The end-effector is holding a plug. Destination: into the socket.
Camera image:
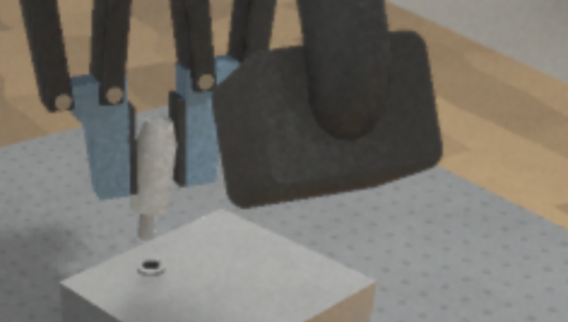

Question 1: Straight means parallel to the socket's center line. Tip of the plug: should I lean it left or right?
Right.
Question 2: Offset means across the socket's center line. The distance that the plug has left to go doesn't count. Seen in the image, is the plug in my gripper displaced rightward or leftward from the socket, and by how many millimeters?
Leftward, 1.8 mm
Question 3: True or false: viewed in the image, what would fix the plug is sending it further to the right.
True
